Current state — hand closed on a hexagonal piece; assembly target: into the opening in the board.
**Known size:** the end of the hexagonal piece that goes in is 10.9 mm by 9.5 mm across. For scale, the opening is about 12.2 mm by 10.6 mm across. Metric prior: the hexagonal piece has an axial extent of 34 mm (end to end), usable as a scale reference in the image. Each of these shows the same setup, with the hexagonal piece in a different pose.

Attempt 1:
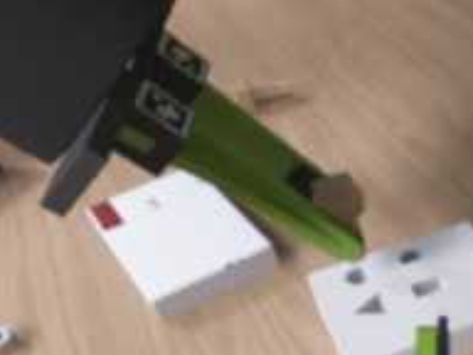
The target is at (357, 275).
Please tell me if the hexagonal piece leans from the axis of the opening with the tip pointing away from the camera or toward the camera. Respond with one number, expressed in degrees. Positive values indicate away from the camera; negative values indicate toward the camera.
0.0

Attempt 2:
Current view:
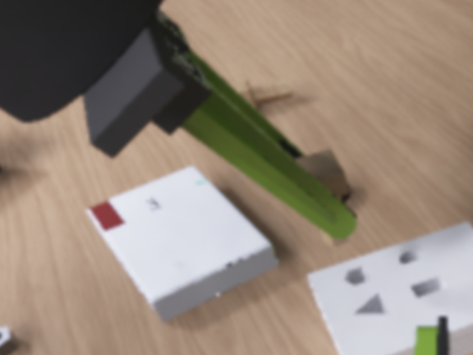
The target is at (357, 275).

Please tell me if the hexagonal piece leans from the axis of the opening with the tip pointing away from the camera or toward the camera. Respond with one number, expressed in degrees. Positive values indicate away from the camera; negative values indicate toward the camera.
4.3

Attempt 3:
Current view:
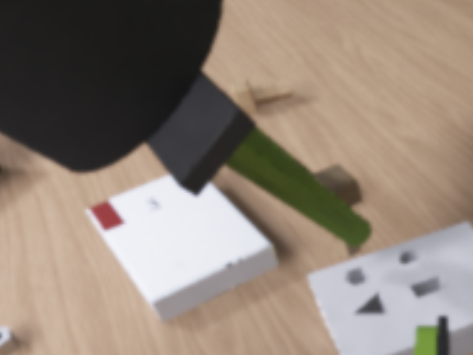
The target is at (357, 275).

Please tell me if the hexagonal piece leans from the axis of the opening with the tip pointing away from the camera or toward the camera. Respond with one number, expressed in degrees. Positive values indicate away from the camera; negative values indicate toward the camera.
0.8

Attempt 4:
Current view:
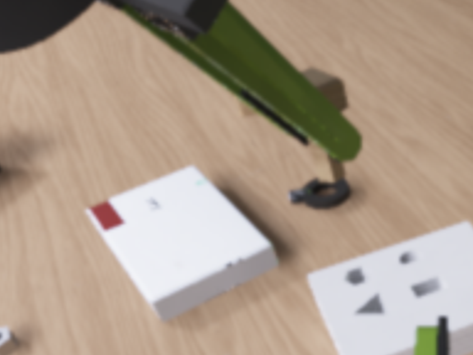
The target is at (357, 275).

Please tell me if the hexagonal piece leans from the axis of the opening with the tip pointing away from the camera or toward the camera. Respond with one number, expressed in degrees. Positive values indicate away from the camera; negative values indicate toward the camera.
-1.2

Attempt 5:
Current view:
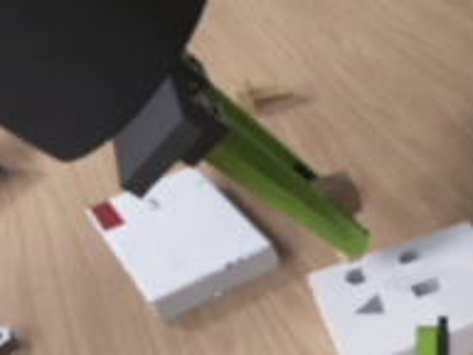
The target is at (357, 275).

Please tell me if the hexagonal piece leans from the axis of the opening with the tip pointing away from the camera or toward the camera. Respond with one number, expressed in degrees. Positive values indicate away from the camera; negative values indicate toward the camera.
0.0

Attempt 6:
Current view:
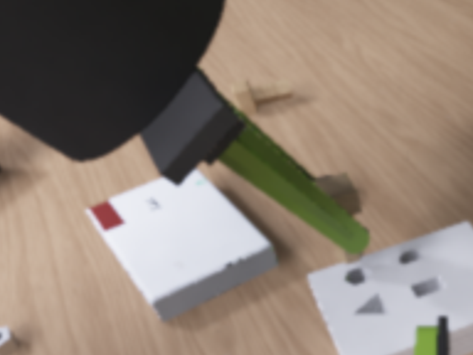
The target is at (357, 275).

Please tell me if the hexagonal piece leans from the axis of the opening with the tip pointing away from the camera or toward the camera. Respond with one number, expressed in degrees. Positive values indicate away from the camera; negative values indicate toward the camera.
-2.0

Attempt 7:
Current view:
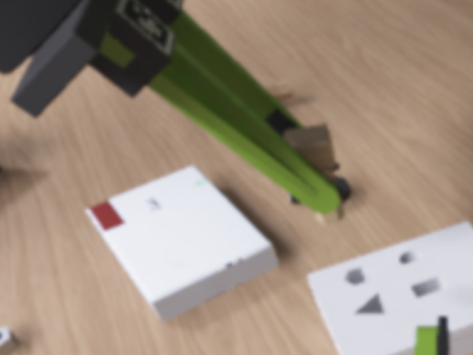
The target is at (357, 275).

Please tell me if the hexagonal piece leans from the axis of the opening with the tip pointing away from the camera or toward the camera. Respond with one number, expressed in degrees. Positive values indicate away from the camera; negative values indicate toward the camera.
-3.0

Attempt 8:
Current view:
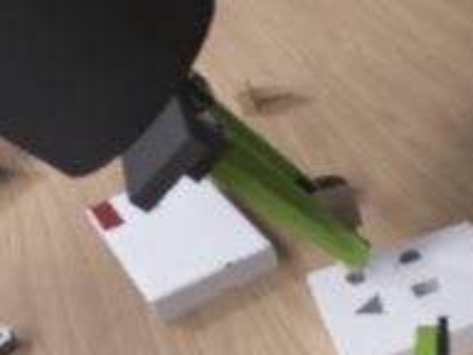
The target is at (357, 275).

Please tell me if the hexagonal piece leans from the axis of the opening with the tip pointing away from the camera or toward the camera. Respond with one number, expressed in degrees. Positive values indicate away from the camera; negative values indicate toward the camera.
0.9
